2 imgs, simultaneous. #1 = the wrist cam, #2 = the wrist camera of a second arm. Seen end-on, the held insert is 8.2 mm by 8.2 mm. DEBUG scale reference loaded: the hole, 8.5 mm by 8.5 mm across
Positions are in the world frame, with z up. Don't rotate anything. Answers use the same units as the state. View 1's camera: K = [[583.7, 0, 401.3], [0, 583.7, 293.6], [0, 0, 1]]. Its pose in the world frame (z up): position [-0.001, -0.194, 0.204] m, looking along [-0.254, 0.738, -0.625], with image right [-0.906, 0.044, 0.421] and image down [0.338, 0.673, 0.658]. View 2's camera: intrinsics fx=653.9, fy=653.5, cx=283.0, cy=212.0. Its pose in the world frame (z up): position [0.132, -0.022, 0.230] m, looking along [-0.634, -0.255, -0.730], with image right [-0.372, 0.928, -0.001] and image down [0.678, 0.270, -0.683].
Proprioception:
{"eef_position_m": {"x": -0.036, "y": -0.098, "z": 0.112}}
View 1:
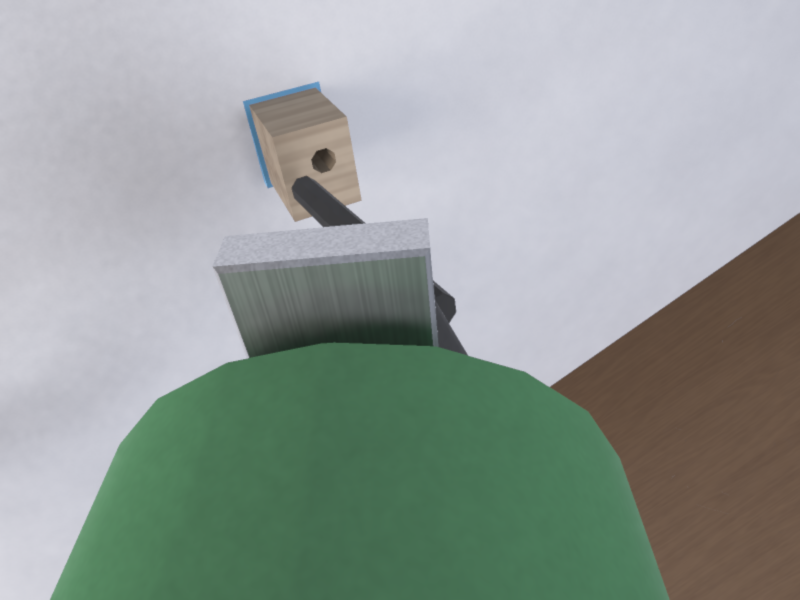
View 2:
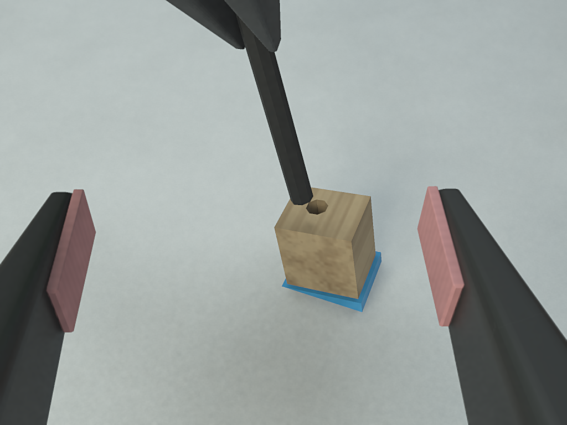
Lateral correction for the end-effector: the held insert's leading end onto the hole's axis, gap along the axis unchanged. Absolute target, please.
{"x": -0.048, "y": -0.098, "z": 0.112}
